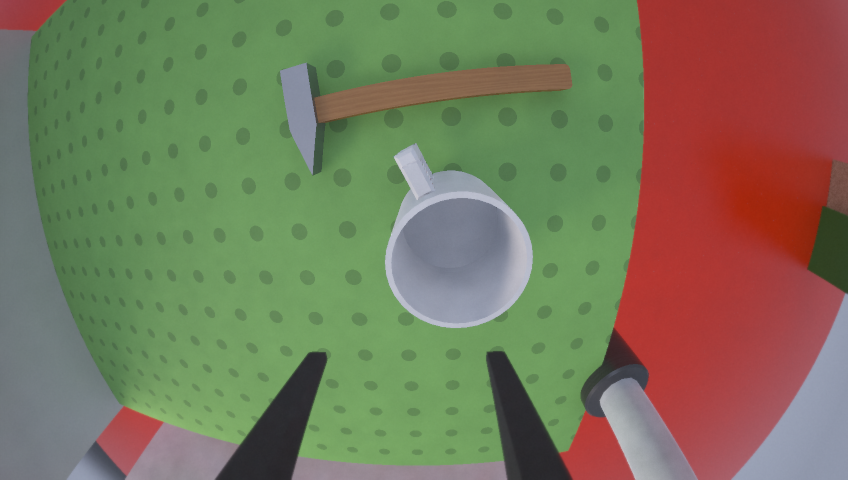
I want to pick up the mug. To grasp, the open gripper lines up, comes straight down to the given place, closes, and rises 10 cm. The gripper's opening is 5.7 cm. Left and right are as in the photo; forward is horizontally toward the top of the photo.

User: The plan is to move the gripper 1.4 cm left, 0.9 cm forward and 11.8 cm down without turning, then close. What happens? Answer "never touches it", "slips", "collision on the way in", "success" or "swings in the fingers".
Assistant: success

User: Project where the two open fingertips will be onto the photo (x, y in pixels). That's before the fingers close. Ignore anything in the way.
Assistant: [352, 230] and [437, 228]

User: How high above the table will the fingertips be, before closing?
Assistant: 4.8 cm

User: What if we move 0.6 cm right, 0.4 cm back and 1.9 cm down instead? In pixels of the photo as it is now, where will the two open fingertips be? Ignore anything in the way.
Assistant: [353, 336] and [492, 333]

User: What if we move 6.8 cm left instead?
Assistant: [185, 336] and [298, 349]

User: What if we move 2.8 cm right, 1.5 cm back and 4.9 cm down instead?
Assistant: [411, 318] and [523, 314]
